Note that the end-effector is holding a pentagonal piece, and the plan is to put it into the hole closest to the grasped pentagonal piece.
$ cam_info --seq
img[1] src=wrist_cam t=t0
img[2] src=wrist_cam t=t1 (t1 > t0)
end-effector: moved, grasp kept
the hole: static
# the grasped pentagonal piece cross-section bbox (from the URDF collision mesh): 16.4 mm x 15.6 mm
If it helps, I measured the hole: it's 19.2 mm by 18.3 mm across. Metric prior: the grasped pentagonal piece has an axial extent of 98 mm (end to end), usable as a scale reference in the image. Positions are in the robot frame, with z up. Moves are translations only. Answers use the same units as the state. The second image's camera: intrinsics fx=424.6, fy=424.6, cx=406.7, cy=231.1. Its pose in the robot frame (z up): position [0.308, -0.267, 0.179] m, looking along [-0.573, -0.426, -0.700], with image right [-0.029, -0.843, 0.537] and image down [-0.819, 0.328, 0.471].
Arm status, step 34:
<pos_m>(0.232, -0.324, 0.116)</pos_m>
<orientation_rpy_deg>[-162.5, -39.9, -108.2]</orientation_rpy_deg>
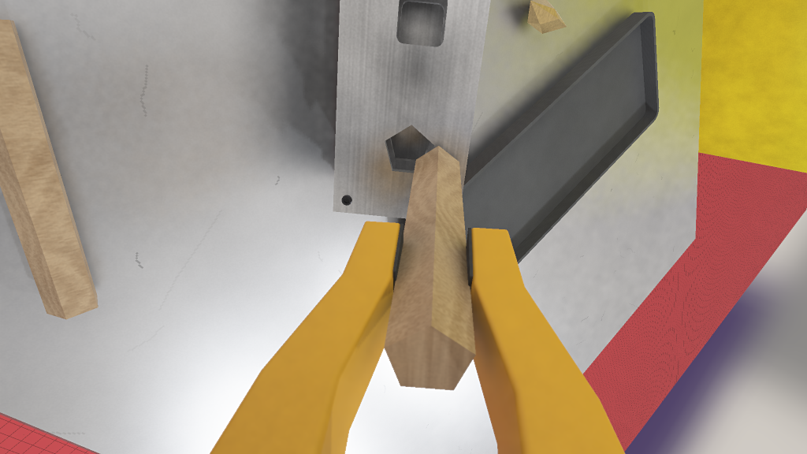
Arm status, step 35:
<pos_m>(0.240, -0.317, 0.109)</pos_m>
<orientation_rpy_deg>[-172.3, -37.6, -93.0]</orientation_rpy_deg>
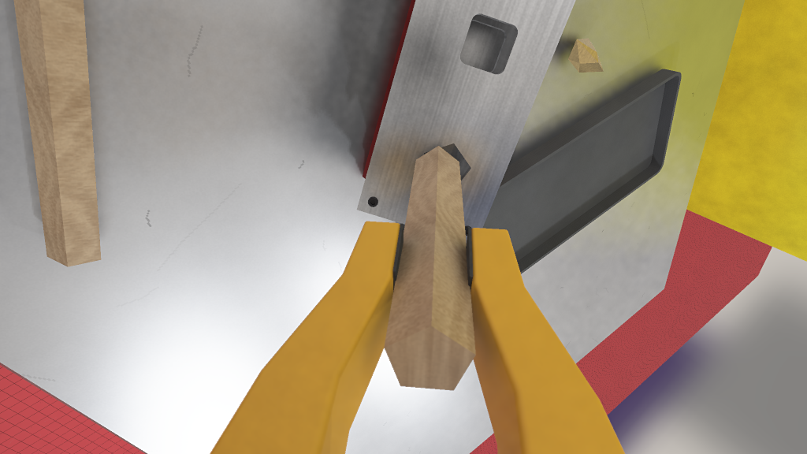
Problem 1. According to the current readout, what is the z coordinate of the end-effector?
0.109 m
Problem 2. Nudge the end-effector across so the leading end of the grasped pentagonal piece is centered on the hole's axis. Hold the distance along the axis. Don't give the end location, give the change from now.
(-0.001, -0.002, 0.002)
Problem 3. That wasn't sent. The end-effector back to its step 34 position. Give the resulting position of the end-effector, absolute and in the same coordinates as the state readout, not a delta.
(0.232, -0.324, 0.116)
